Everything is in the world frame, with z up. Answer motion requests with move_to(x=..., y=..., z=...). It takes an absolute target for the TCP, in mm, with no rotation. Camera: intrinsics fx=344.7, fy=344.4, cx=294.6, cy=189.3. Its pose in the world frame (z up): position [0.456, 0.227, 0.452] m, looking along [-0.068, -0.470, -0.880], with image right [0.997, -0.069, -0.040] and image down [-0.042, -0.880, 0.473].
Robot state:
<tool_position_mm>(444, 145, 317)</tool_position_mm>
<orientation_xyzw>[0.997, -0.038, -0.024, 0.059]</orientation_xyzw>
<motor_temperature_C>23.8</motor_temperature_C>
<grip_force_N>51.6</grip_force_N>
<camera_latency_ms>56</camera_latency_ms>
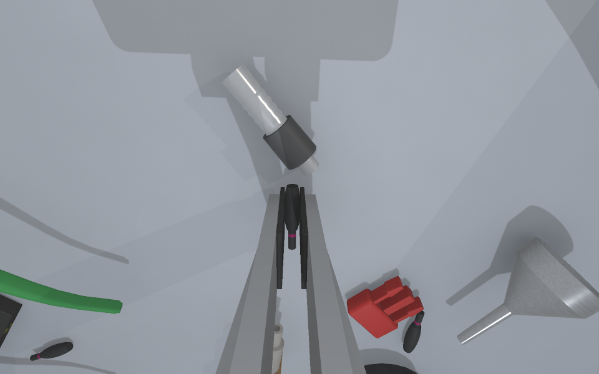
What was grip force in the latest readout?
51.6 N
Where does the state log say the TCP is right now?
(444, 145, 317)
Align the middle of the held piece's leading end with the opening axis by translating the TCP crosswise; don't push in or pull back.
move_to(x=444, y=145, z=321)
